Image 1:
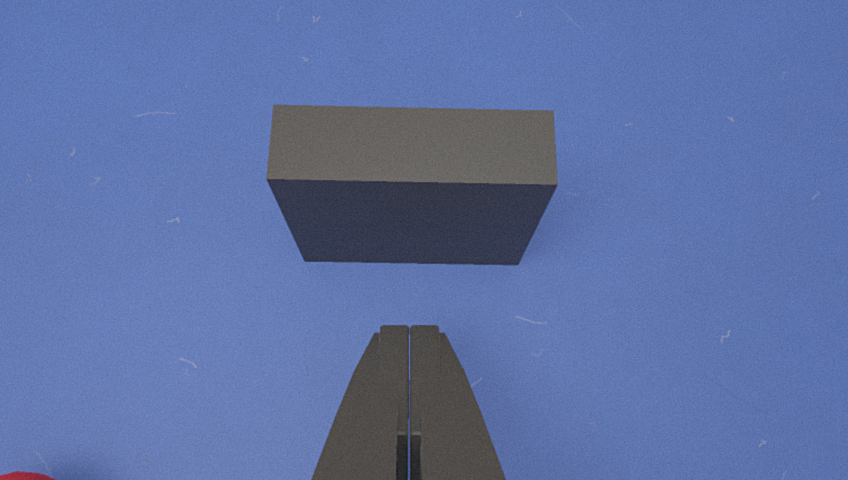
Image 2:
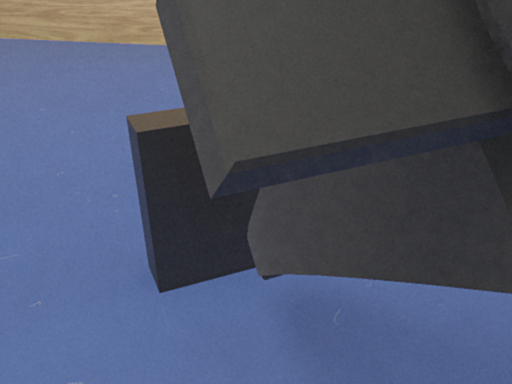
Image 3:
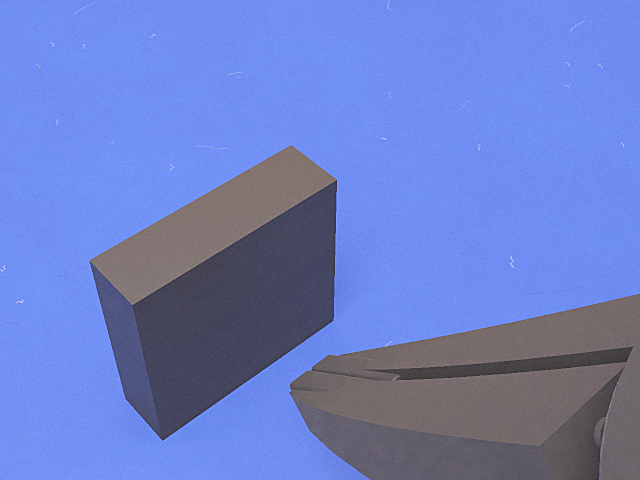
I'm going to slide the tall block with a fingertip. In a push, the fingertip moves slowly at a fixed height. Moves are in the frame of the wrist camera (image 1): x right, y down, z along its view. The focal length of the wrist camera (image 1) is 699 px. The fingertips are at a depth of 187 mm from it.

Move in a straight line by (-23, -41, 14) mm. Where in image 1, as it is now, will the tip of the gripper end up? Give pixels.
(330, 198)

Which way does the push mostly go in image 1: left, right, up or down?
up

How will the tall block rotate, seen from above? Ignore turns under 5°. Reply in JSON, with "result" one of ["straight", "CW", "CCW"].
{"result": "CW"}
